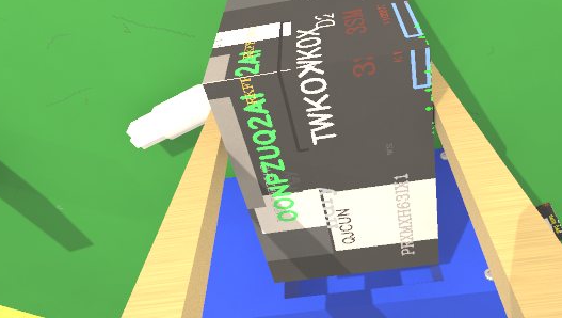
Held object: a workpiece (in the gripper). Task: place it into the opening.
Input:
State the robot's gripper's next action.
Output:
Move the workpiece 1.4 mm right and 2.0 mm to the far side. Then push it straight in.
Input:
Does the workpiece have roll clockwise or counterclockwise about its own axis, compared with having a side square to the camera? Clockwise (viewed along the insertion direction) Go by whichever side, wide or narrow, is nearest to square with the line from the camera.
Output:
clockwise
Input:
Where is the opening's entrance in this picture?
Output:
(354, 223)
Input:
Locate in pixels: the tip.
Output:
(347, 207)
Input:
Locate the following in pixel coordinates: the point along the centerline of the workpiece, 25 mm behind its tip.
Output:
(339, 161)
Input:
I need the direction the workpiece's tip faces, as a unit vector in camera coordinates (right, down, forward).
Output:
[0.18, 0.83, 0.53]
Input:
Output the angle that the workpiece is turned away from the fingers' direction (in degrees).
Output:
90.0
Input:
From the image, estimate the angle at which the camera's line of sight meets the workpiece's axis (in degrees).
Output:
40.2
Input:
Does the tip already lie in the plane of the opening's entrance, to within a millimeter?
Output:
no
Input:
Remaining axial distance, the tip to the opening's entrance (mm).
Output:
12.5 mm
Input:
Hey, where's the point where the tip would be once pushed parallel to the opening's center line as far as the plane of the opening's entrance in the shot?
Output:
(351, 228)
